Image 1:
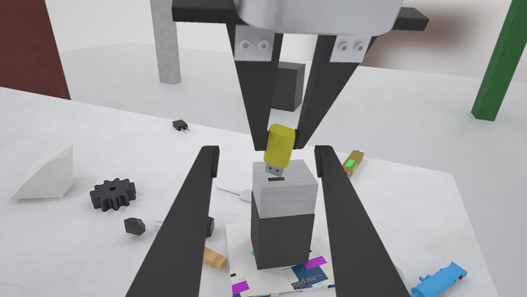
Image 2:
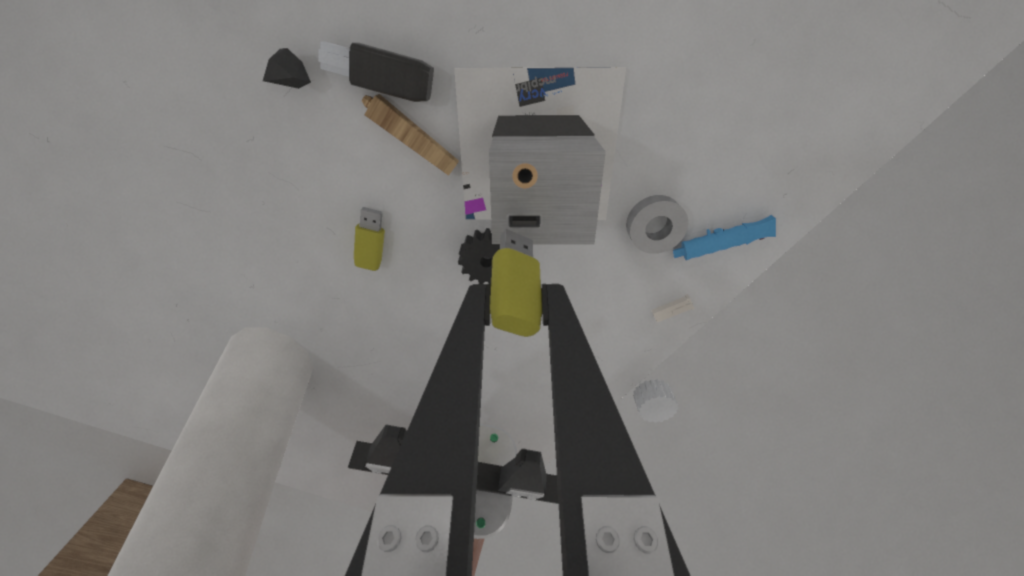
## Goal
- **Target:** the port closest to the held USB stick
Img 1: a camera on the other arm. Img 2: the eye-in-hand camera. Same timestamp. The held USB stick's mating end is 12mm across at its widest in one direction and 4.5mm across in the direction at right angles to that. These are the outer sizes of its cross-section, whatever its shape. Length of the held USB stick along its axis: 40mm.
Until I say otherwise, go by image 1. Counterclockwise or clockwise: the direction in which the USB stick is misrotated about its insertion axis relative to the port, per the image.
clockwise

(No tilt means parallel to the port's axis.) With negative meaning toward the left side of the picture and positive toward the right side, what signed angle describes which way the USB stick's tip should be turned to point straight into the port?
+5°

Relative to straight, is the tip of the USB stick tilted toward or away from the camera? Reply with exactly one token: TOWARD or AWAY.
AWAY

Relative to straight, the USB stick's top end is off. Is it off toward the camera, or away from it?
toward

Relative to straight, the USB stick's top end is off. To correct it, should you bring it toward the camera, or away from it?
away

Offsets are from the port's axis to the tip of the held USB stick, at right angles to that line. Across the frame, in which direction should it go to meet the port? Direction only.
right

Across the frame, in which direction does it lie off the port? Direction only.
left

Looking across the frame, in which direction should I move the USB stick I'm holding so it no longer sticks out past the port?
To the right.

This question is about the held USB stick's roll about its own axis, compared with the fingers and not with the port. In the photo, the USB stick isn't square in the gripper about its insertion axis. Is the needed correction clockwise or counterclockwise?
Counterclockwise

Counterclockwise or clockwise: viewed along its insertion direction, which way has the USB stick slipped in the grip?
It has slipped clockwise in the grip.

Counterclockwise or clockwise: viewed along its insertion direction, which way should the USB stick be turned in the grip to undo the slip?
It should be turned counterclockwise in the grip.

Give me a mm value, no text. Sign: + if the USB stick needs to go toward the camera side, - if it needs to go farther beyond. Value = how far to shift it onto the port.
-3.9

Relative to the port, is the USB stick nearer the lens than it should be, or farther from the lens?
Nearer

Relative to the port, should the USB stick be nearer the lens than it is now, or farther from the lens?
Farther
